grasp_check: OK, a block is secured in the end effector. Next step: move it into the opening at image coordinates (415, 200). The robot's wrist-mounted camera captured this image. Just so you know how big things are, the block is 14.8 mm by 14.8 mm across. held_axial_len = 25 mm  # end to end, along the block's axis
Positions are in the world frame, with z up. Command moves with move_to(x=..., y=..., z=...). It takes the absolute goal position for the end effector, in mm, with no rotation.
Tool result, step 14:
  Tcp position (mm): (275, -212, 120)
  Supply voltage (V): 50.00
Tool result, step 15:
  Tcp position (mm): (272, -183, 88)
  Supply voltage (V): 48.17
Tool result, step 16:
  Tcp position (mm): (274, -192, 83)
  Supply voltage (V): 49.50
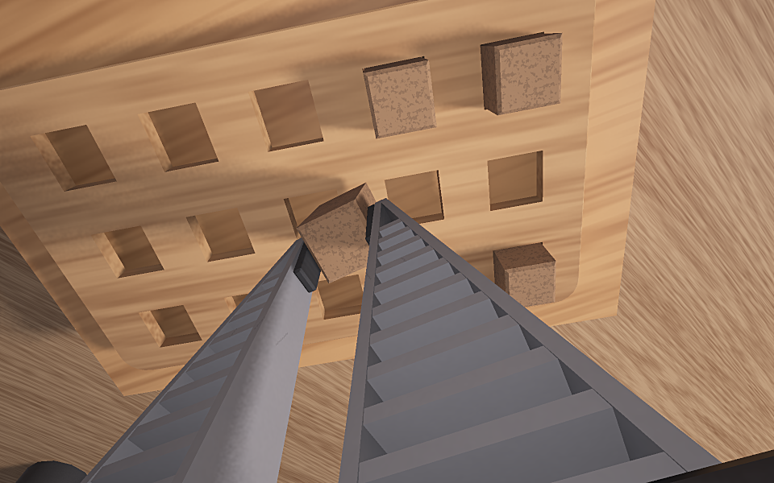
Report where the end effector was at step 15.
(272, -183, 88)
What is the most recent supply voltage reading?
49.50 V
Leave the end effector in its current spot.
move_to(x=274, y=-192, z=83)
